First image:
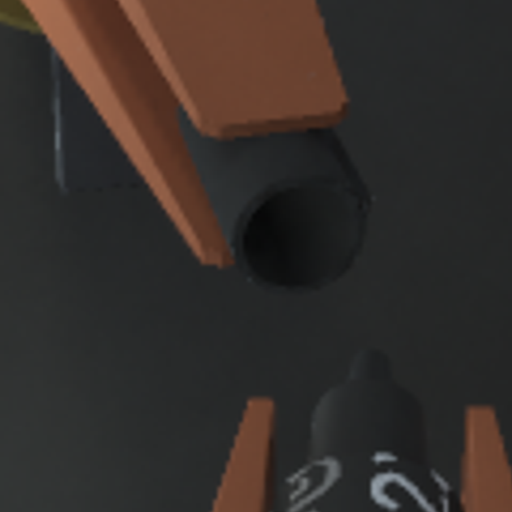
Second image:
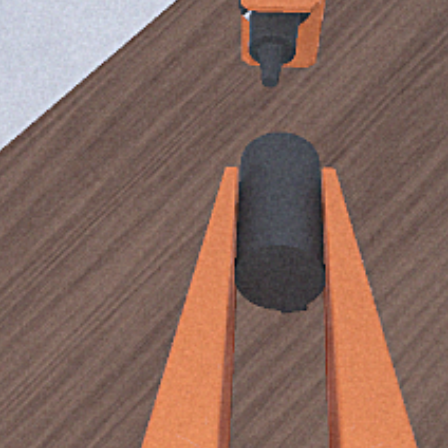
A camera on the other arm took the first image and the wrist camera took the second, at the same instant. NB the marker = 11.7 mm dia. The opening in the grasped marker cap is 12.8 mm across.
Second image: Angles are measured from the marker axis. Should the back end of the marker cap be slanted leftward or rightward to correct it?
It should be slanted leftward.
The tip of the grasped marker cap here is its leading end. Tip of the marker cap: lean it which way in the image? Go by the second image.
Right
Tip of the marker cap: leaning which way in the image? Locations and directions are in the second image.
Left
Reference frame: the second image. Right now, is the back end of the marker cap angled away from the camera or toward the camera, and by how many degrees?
Toward the camera, 17 degrees
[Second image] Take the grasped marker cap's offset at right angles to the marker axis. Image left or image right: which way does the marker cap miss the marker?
Image right
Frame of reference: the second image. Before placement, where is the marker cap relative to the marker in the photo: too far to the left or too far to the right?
It's too far to the right.
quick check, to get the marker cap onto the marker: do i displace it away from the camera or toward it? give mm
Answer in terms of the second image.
away from the camera, 8.1 mm
